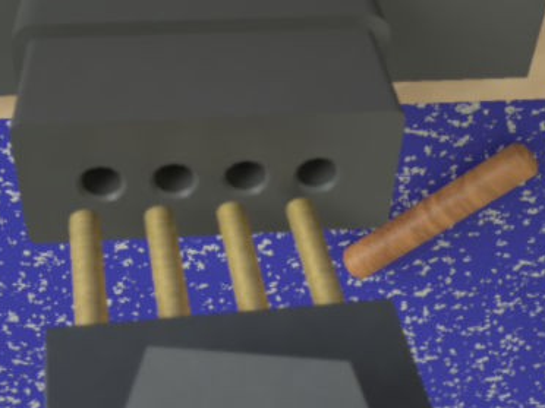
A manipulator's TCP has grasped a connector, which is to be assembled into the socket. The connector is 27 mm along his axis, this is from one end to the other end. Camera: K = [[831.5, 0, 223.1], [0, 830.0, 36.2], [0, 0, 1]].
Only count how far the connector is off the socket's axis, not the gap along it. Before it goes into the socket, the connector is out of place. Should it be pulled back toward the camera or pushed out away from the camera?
Pulled back
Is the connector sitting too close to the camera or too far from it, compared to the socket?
Too far
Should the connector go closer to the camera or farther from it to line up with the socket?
Closer
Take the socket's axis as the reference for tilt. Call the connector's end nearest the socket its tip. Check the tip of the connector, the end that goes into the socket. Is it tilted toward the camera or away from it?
Toward the camera
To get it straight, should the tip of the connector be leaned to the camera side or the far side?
Lean it 7° to the far side.
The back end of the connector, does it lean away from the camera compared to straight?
Yes
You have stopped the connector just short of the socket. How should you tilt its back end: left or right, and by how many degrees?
Left, 6°
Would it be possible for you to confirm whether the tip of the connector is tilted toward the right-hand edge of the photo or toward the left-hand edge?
It is tilted toward the left-hand edge.
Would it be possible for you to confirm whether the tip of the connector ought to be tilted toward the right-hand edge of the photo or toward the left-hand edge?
It ought to be tilted toward the right-hand edge.
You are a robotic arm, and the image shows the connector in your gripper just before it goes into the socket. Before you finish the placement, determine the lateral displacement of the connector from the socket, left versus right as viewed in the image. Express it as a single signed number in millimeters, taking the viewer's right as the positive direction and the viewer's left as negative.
-2 mm
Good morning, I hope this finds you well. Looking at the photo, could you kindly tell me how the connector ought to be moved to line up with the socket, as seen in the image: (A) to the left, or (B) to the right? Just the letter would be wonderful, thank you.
B
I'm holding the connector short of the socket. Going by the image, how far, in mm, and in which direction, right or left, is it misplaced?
2 mm, left
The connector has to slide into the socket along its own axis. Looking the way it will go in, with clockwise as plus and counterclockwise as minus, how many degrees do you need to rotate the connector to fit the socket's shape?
-7°
